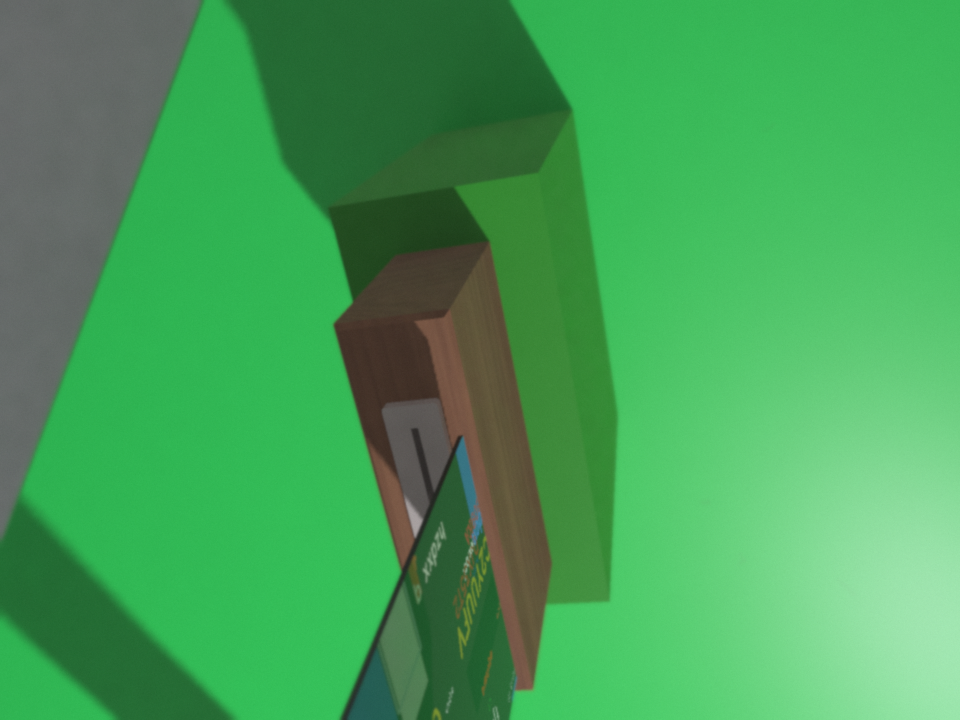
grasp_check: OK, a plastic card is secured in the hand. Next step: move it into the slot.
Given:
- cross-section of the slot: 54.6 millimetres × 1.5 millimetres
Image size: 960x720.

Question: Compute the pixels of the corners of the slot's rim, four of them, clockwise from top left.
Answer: [411, 432], [419, 431], [473, 652], [466, 652]

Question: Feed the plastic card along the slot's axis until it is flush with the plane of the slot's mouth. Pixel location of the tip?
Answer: [497, 533]

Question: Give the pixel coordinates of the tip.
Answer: [489, 563]

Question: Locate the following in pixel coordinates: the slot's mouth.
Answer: [444, 548]

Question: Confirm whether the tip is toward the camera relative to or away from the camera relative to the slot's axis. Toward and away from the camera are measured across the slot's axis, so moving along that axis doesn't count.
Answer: toward

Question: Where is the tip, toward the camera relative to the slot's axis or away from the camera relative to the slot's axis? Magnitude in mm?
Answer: toward, 7 mm

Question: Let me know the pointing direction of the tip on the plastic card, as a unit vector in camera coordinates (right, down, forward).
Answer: [0.17, -0.39, 0.91]

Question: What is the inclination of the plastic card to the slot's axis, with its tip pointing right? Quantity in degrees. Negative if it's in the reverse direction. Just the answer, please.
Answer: 0.3

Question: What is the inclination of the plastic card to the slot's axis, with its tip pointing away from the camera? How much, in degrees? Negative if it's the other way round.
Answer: 0.6

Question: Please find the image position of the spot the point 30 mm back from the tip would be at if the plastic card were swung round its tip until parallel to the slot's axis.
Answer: [458, 684]

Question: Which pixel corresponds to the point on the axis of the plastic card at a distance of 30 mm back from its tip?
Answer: [457, 682]
